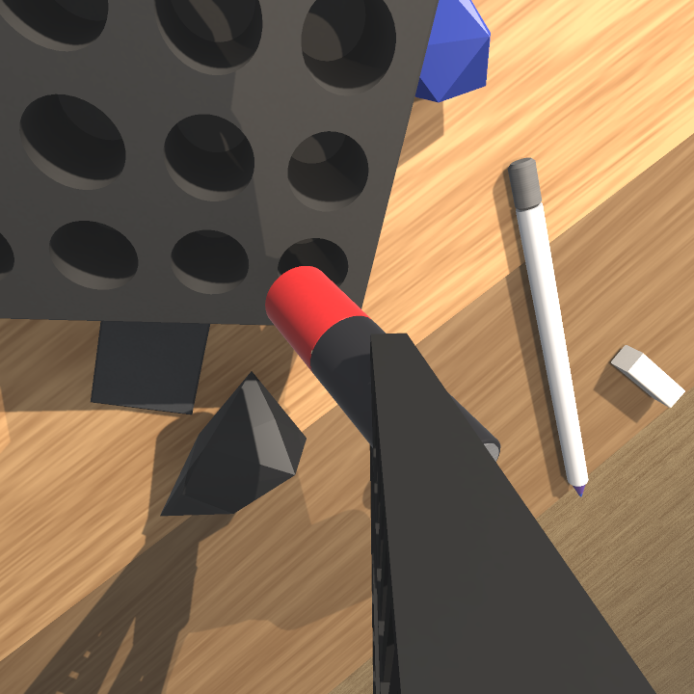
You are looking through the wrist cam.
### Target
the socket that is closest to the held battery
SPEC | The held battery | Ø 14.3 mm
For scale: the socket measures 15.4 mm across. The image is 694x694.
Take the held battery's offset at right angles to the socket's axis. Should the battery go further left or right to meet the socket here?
right
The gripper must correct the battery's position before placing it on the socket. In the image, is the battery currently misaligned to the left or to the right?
To the left
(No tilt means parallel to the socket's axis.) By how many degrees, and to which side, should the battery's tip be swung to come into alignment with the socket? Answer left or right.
21 degrees, right
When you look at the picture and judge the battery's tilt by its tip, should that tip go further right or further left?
The tip should go further right.
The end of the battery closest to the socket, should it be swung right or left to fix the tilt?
It should be swung right.
